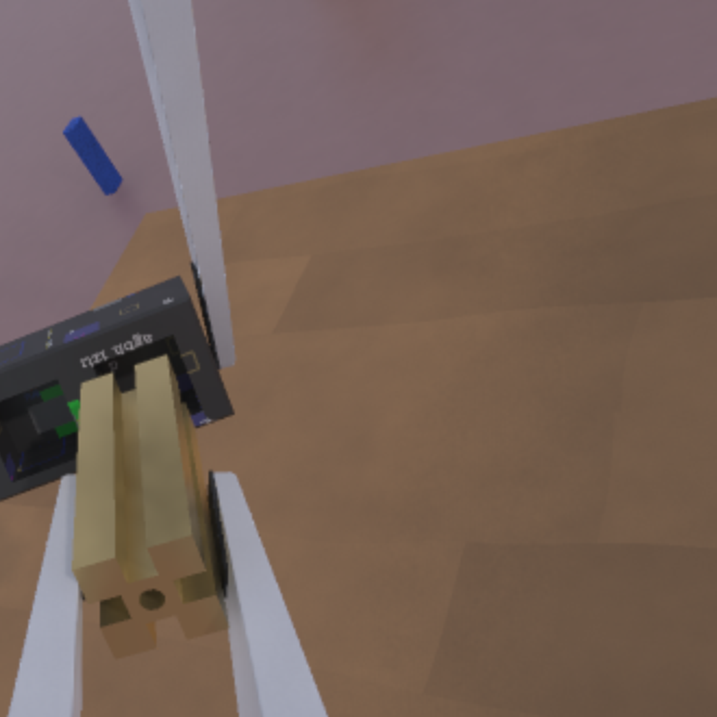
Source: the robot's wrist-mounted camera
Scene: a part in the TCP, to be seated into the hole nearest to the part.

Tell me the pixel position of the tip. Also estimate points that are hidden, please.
[138, 406]
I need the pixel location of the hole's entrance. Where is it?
[148, 388]
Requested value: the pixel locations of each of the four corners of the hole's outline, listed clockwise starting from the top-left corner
[92, 365], [173, 334], [203, 411], [123, 441]
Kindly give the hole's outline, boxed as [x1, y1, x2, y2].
[92, 334, 203, 441]
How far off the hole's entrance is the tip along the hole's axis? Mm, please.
14.1 mm
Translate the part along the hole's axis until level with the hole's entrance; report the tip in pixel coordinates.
[136, 388]
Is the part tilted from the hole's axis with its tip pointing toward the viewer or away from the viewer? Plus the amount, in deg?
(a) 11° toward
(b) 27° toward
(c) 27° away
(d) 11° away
a
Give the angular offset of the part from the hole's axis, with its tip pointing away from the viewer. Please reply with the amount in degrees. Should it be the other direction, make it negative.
-11
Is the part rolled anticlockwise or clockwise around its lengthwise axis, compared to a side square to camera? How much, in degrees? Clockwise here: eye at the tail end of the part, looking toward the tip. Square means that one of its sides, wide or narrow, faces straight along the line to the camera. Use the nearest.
Anticlockwise, 16°
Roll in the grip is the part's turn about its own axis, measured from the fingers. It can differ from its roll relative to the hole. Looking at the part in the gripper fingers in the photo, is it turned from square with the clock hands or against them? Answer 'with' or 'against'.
against
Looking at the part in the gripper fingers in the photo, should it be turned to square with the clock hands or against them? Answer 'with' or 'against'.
with
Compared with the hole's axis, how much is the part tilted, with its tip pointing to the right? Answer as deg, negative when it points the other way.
+2
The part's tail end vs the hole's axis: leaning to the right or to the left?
Left
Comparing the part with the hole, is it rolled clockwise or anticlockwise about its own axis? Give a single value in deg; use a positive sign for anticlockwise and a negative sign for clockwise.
-1
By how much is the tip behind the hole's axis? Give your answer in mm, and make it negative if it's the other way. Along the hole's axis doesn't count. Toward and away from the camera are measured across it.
-0.5
